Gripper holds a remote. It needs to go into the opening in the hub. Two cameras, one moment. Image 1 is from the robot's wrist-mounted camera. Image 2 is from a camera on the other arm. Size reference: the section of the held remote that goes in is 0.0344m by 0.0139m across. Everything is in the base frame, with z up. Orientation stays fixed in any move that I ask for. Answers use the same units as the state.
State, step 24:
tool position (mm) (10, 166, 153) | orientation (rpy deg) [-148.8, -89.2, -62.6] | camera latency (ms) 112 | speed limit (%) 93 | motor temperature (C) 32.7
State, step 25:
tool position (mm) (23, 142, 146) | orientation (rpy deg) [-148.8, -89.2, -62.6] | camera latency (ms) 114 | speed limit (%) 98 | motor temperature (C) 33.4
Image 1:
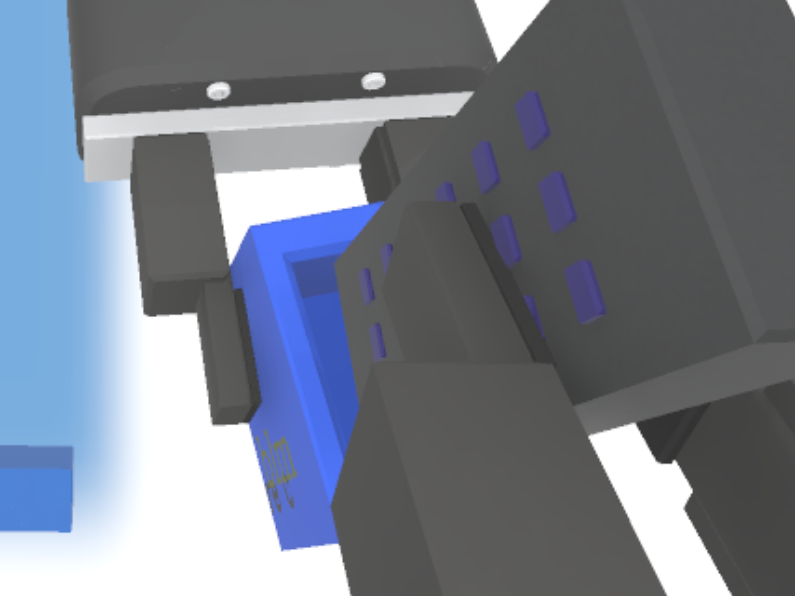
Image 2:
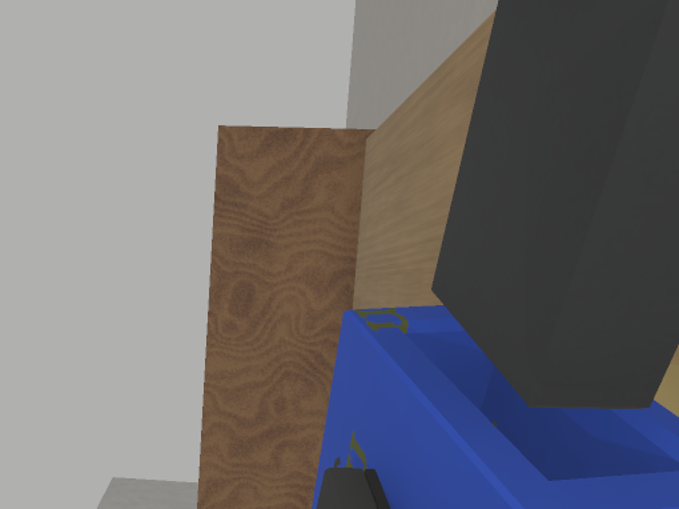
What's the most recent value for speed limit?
98%
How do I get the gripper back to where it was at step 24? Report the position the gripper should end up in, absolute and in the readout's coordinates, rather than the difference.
(10, 166, 153)
